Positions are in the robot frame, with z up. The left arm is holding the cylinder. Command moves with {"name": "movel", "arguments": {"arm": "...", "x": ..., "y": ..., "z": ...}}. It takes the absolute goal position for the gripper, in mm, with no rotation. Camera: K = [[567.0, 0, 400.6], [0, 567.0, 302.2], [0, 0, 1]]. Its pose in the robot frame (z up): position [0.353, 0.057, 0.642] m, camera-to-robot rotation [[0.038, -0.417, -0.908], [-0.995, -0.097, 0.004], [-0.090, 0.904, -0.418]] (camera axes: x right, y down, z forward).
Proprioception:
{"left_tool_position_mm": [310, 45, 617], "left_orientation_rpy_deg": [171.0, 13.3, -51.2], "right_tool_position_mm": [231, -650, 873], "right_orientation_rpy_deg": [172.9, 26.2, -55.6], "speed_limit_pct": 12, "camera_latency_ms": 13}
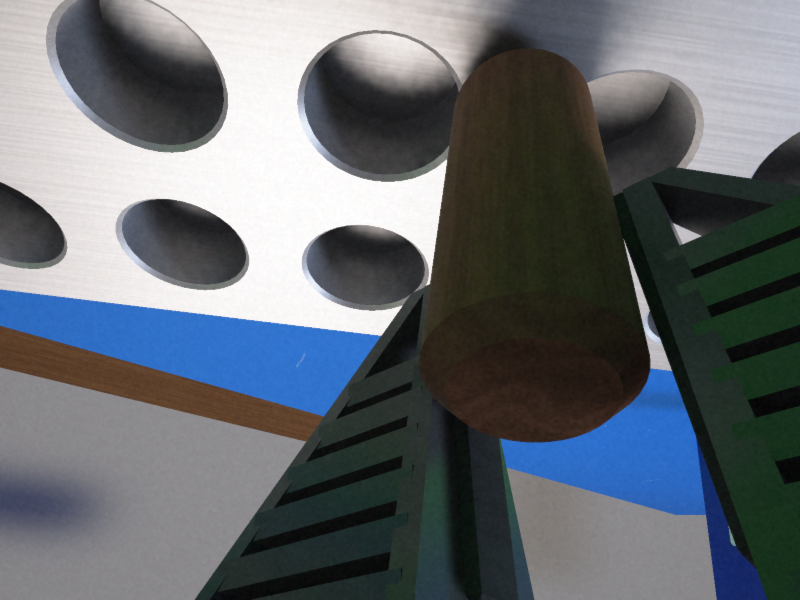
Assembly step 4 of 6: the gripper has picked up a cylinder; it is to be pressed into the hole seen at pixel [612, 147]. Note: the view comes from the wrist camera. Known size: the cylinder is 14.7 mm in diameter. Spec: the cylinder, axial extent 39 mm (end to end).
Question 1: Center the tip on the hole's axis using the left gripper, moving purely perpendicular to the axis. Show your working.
Now at [310, 45, 617]
Move by [-4, -12, 1]
x: 310 - 4 = 306
y: 45 - 12 = 33
z: 617 + 1 = 618
Answer: {"name": "movel", "arguments": {"arm": "left", "x": 306, "y": 33, "z": 618}}
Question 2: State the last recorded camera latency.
13 ms
